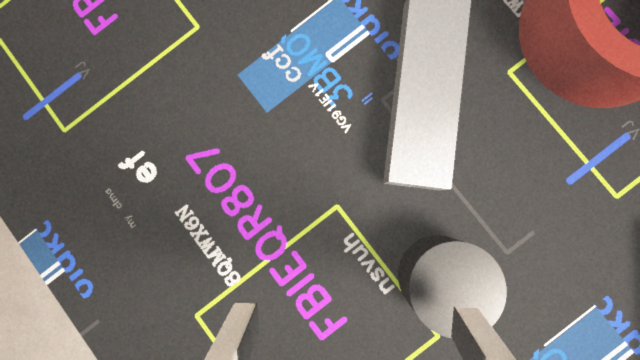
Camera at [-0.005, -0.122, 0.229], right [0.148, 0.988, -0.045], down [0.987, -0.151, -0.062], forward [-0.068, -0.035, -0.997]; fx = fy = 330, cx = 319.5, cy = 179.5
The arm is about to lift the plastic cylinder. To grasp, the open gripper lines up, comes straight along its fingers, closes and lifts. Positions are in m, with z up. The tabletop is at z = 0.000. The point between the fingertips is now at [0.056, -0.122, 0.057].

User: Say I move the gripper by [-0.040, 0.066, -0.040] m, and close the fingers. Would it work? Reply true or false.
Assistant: false

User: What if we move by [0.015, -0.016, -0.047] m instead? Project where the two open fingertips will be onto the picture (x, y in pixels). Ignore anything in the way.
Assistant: [254, 318] and [405, 322]

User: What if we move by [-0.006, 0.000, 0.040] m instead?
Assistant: [233, 337] and [486, 344]

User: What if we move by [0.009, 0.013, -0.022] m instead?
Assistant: [291, 316] and [464, 320]

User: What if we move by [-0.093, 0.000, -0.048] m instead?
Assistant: [256, 153] and [402, 153]

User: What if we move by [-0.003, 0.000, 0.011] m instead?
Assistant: [252, 318] and [459, 323]
